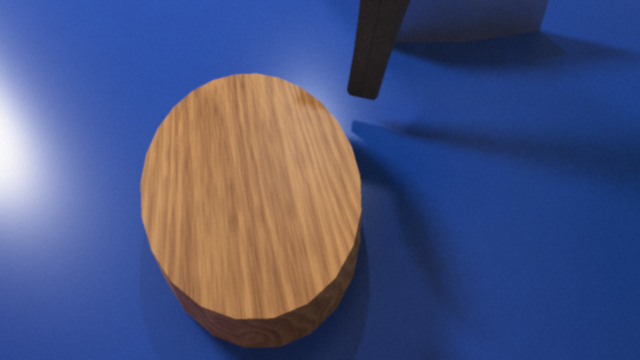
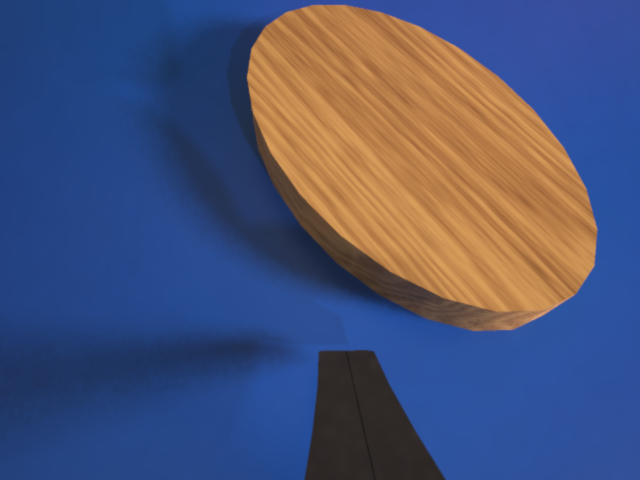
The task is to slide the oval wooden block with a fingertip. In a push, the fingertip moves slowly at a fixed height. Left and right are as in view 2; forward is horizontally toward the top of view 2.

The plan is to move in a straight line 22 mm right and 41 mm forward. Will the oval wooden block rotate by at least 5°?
Yes
